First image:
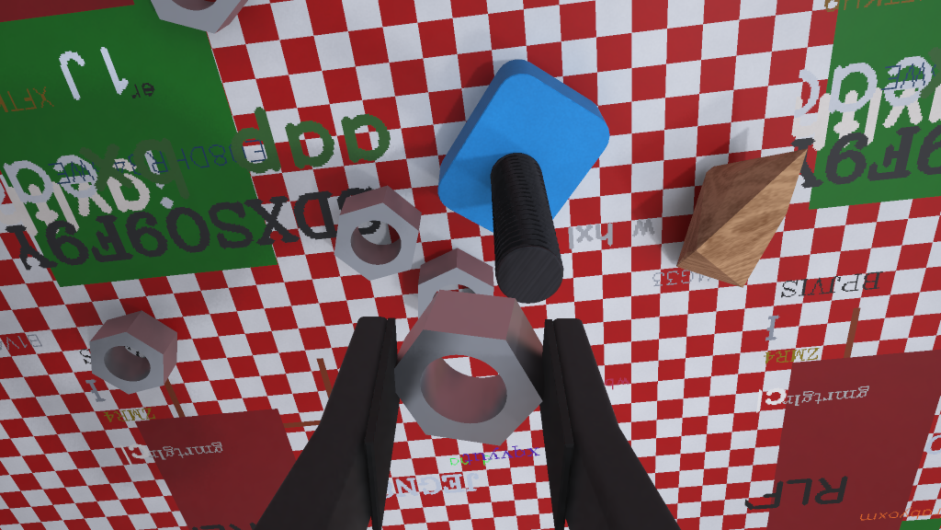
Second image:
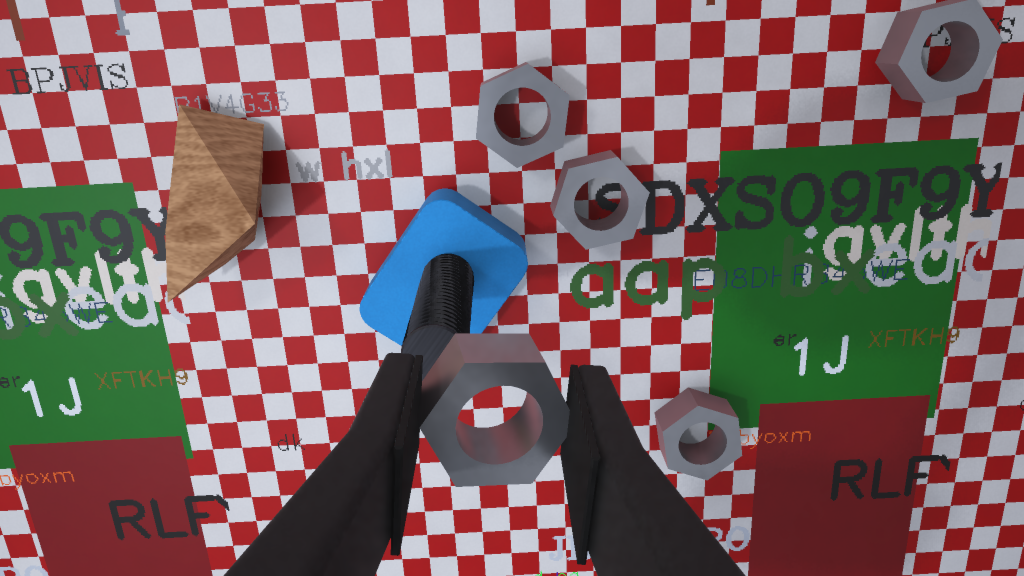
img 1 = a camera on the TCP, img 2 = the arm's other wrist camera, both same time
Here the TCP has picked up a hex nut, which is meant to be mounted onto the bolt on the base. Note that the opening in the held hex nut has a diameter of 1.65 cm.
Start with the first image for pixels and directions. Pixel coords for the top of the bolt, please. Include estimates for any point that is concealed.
[529, 276]

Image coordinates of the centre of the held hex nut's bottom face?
[476, 345]

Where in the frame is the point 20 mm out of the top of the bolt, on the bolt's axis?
[536, 328]

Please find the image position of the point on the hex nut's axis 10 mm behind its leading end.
[466, 377]

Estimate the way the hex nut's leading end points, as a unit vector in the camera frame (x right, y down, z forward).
[0.18, -0.50, 0.84]

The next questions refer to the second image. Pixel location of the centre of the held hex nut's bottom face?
[487, 391]

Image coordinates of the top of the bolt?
[433, 356]

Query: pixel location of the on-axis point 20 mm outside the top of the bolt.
[426, 397]

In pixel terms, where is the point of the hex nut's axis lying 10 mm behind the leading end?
[496, 416]

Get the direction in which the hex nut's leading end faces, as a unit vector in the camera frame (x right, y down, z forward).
[-0.20, -0.33, 0.92]

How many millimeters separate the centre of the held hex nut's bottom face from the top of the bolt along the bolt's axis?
21.9 mm

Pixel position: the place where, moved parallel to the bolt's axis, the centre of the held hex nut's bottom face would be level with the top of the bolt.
[488, 347]

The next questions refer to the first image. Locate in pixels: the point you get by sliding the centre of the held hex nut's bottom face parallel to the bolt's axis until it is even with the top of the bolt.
[475, 287]

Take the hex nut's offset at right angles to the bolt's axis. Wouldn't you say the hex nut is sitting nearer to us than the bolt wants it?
No

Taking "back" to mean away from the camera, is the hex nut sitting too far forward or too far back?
too far back

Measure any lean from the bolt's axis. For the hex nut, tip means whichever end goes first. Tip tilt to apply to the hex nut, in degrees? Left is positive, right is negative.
+10.3°
